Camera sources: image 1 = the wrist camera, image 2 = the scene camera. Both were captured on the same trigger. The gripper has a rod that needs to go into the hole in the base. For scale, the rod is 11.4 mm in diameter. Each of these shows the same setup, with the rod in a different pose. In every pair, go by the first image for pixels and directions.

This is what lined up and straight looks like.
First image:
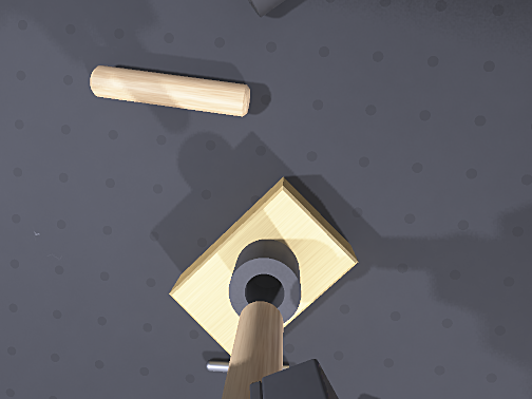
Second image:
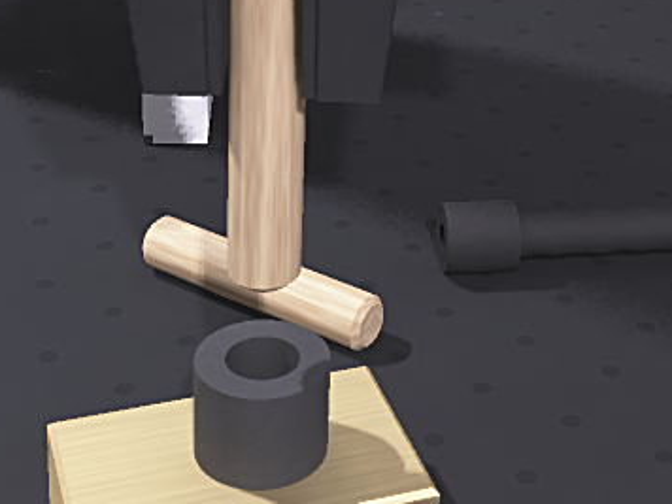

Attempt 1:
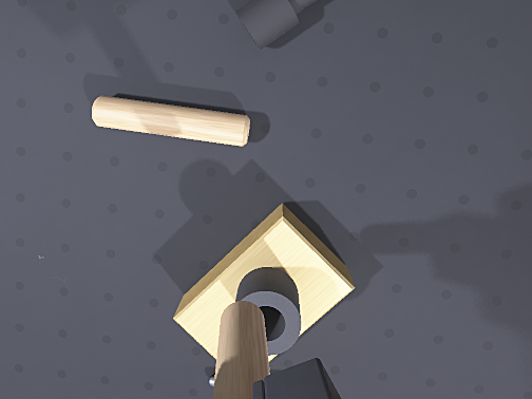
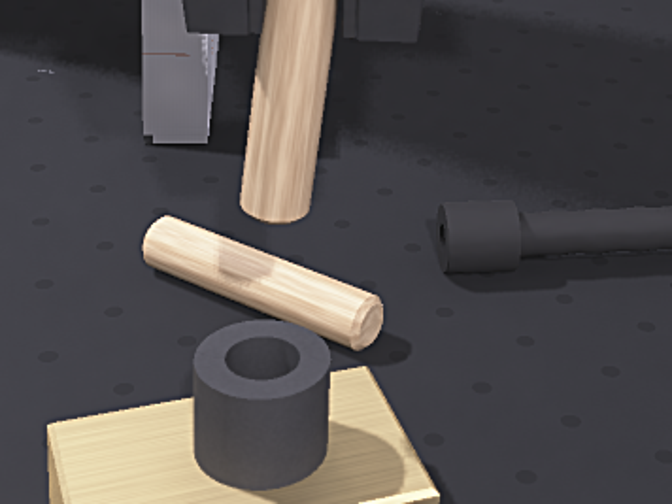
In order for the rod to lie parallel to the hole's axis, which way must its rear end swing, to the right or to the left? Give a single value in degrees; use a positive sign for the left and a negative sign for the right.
5
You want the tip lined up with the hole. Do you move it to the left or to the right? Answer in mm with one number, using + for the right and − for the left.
7
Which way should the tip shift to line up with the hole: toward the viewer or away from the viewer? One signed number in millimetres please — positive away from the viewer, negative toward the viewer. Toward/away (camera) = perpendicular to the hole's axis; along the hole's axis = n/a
12
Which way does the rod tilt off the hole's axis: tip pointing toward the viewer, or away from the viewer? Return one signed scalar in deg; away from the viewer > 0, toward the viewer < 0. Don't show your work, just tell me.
2
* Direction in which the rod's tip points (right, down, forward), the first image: [-0.02, -0.11, 0.99]

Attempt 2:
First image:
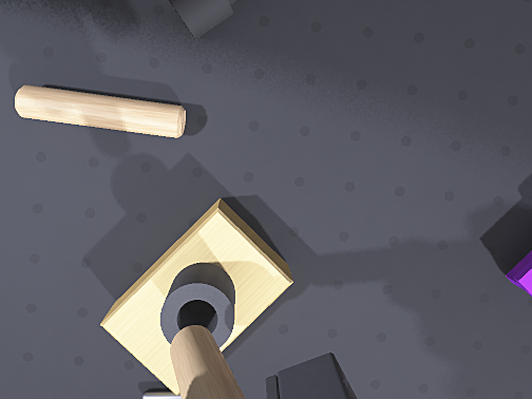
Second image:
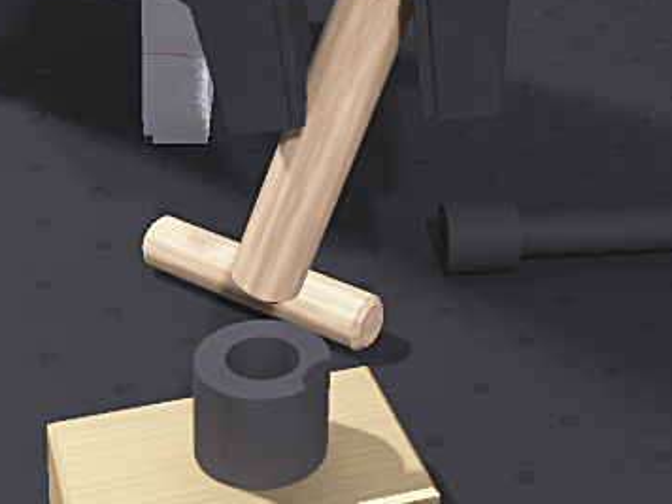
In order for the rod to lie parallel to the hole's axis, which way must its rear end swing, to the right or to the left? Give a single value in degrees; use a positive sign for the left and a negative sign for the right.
15
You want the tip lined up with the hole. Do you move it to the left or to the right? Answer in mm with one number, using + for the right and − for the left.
0
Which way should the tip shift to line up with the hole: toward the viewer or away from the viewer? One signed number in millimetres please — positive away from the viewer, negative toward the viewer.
0
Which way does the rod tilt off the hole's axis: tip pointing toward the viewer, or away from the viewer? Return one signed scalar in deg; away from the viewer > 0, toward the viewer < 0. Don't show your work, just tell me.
9
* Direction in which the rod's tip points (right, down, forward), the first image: [-0.32, 0.03, 0.95]
